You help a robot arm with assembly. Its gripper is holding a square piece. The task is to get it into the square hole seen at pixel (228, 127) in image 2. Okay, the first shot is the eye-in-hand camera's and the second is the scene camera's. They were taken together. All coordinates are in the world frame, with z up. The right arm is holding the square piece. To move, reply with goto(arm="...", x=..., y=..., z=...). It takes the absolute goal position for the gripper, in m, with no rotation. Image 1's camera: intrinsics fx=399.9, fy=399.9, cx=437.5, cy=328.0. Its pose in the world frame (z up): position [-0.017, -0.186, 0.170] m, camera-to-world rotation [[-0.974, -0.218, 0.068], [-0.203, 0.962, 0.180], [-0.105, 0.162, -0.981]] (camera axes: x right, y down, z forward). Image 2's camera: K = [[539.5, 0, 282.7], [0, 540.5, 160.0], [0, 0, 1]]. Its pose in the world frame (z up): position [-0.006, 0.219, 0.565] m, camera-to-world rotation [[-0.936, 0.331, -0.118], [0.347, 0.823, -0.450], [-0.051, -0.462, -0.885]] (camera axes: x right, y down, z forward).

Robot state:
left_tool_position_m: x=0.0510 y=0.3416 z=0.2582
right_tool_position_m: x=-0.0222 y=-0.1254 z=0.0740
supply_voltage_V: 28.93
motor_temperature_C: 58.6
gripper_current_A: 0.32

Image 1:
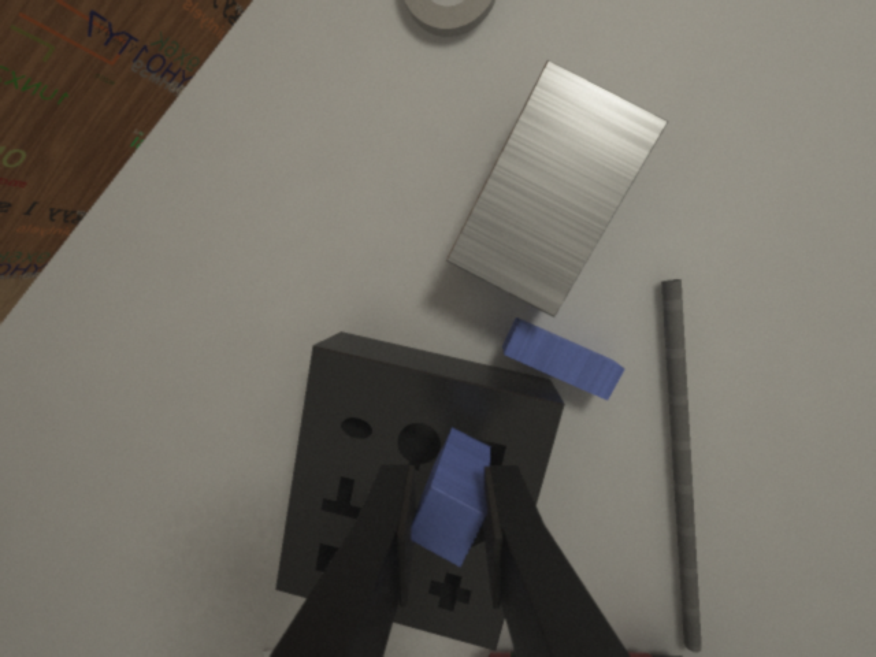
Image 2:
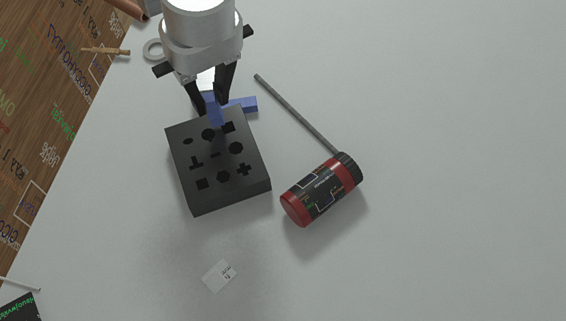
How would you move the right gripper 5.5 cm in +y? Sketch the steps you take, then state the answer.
Now at x=-0.0222 y=-0.1254 z=0.0740
Move by x=0.0000 y=0.0550 z=0.0000
x: -0.0222 + 0.0000 = -0.0222
y: -0.1254 + 0.0550 = -0.0704
z: 0.0740 + 0.0000 = 0.0740
=> goto(arm="right", x=-0.0222, y=-0.0704, z=0.0740)
